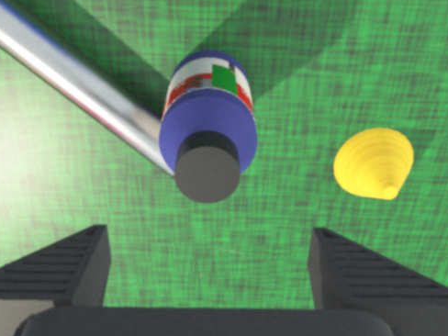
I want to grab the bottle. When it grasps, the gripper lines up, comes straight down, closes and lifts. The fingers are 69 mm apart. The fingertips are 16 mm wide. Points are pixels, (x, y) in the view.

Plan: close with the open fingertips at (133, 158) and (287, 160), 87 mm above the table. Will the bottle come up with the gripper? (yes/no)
yes
